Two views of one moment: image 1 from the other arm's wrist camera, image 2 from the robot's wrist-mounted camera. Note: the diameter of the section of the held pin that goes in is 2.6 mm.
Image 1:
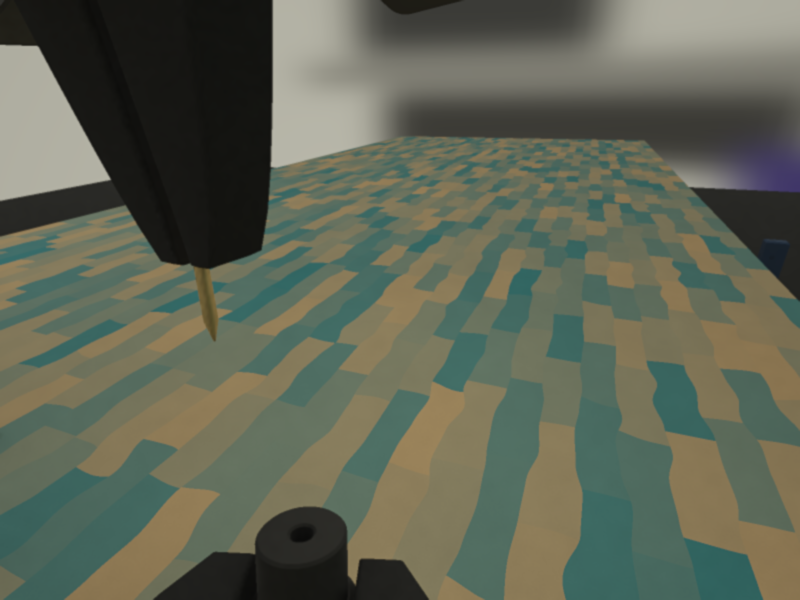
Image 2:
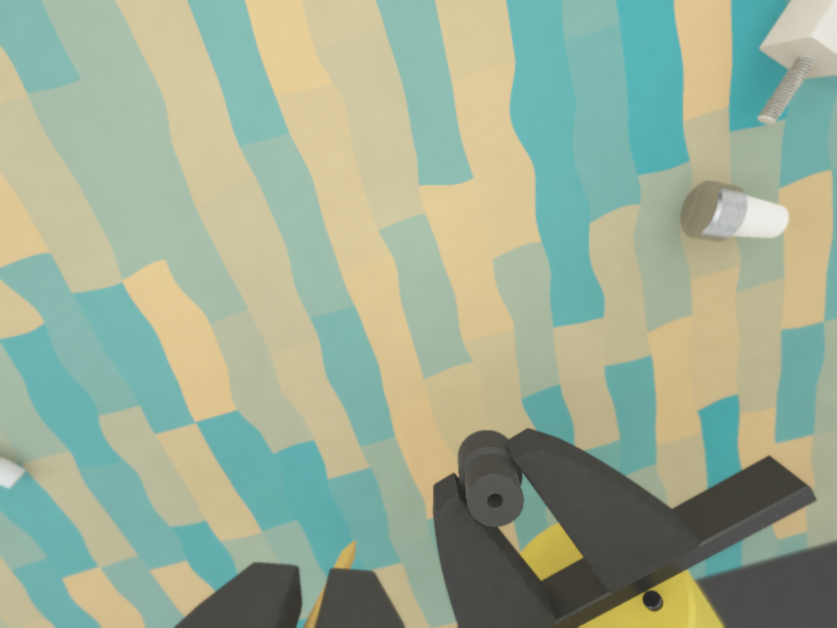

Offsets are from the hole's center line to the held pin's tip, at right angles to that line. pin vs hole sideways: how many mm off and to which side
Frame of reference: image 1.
12.0 mm, left
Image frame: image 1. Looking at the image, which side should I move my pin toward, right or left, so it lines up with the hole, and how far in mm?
Right, 12.0 mm
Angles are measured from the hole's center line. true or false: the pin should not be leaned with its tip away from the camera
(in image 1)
false
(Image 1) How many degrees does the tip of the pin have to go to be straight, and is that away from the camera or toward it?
5.1°, away from the camera
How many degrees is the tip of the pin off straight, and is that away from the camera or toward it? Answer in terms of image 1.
5.1°, toward the camera
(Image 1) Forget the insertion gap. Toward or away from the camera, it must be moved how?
Toward the camera
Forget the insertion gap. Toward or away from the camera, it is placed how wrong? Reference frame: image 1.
Too far away from the camera
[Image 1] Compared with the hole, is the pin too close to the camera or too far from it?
Too far
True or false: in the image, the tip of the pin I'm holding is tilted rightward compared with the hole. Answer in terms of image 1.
True
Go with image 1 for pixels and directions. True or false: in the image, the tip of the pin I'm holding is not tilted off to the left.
True
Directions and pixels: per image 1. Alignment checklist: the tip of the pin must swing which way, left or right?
left
